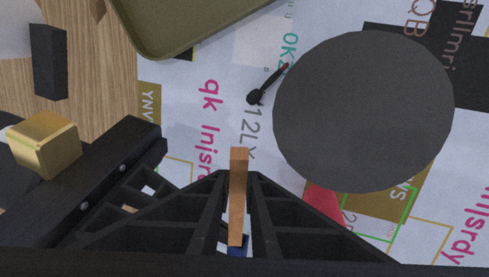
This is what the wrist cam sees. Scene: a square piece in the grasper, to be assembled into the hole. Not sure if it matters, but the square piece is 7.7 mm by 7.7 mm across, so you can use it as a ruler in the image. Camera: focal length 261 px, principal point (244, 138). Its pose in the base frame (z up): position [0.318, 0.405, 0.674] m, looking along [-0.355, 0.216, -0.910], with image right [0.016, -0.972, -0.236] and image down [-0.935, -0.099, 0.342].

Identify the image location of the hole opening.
(238, 240)

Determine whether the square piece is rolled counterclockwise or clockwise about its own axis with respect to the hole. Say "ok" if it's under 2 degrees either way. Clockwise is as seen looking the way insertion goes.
Counterclockwise

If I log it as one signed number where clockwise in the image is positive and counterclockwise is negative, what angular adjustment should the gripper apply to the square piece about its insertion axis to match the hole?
19.5°

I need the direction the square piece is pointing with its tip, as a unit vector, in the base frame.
[-0.94, 0.11, -0.31]

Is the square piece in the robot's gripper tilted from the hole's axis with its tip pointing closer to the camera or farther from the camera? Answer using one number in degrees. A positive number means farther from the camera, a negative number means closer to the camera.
0.7

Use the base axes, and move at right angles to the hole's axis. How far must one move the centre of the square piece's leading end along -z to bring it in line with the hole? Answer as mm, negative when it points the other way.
1.6

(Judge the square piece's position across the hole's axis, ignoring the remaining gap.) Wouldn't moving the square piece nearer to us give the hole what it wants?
No

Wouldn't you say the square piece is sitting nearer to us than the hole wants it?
Yes

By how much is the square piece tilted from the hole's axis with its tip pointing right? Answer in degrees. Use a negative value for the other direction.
0.2

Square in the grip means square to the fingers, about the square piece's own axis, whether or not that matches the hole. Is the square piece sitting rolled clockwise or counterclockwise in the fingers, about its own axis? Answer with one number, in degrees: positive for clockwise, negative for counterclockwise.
-1.5

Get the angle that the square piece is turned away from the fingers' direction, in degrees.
56.6 degrees

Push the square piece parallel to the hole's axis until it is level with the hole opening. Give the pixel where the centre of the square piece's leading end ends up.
(234, 241)

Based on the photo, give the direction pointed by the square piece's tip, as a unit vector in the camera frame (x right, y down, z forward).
[-0.05, 0.76, 0.64]

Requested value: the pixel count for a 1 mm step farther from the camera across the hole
1.6

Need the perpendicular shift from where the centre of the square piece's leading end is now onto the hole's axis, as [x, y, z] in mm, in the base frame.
[0.3, -1.7, -1.6]

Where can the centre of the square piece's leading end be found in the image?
(234, 239)

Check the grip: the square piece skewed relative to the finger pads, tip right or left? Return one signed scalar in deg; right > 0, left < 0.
0.0

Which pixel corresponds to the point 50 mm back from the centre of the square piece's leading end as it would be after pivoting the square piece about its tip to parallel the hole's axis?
(238, 182)

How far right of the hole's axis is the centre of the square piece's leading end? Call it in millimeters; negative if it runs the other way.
-2.0

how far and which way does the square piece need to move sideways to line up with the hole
2.0 mm right

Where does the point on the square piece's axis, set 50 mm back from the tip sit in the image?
(237, 183)

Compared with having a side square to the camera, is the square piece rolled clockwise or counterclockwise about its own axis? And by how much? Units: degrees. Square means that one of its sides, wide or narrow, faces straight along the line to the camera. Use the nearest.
Counterclockwise, 1.5 degrees

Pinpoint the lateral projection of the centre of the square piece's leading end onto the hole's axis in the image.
(238, 238)
